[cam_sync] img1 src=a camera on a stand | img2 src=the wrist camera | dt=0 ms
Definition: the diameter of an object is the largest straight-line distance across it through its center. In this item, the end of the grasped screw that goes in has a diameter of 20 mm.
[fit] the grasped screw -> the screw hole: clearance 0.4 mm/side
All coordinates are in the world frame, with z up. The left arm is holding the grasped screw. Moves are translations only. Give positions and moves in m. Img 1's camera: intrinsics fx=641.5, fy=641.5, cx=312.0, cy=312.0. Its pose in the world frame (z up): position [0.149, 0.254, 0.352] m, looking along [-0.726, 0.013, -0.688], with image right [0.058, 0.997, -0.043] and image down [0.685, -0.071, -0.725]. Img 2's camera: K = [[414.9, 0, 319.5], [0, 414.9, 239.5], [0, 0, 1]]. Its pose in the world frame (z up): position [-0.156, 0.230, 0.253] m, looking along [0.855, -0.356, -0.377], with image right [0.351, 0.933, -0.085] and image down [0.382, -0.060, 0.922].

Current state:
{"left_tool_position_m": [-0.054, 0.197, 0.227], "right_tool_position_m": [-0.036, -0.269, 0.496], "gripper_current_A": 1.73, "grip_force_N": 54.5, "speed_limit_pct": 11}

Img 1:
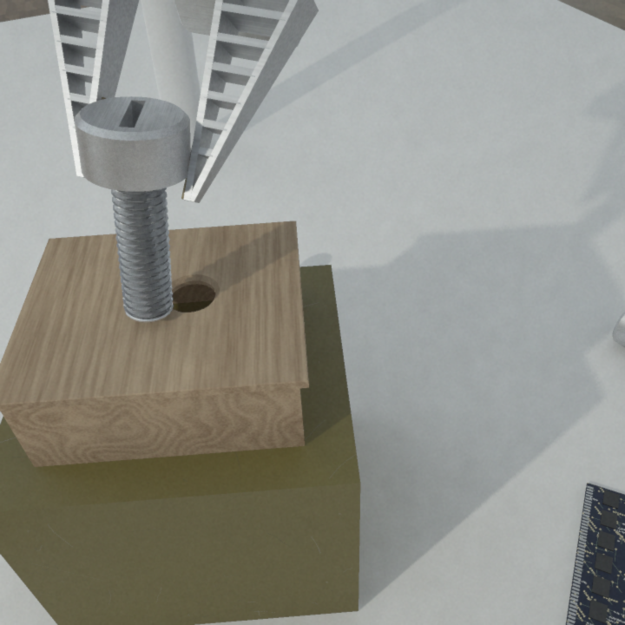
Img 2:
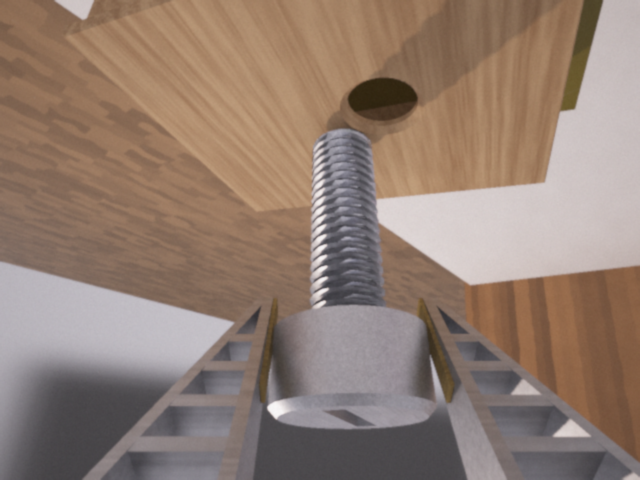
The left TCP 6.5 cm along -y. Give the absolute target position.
[-0.054, 0.132, 0.227]
